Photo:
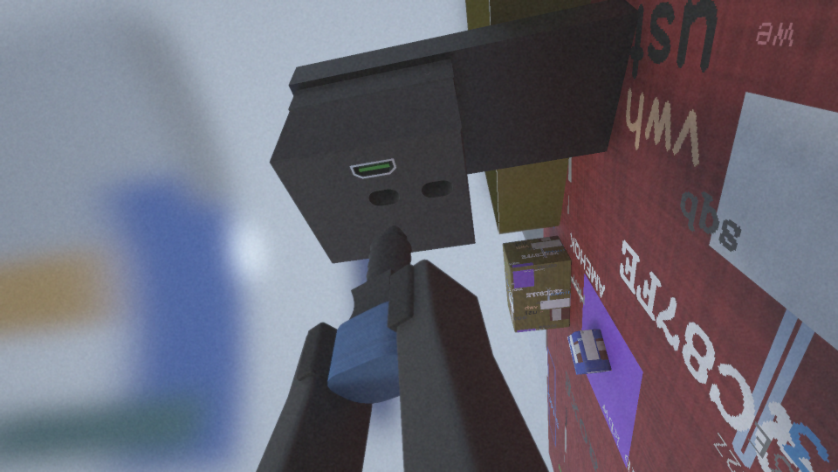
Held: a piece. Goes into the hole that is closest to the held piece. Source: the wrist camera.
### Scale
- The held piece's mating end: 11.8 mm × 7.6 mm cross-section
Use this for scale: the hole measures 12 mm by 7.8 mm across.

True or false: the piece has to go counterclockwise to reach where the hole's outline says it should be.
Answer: False.

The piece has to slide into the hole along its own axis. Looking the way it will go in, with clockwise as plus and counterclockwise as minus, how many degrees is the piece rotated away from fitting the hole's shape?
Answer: -26°

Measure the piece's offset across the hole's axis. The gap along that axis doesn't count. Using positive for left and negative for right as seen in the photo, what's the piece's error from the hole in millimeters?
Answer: -3.6 mm

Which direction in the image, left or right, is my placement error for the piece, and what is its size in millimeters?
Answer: Right, 3.6 mm

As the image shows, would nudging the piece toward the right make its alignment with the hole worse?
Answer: Yes

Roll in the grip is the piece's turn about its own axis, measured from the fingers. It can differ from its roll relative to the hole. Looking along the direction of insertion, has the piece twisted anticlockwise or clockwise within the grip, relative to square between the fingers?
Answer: clockwise

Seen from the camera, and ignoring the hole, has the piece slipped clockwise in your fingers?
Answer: Yes

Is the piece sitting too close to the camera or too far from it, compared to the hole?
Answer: Too far

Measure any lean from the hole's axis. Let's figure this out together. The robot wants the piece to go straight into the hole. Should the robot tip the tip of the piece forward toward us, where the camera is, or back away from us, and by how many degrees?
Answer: Forward toward us, 6 degrees.

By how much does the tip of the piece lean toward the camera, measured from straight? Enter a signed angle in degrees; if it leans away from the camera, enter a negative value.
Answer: -6°

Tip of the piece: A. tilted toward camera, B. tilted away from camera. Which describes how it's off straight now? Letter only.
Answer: B

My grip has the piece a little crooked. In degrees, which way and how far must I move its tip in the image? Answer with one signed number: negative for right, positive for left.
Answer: 2°

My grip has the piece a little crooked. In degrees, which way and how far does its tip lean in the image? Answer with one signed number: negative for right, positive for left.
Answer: -2°

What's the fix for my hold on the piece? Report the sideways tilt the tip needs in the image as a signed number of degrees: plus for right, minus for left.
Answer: -2°
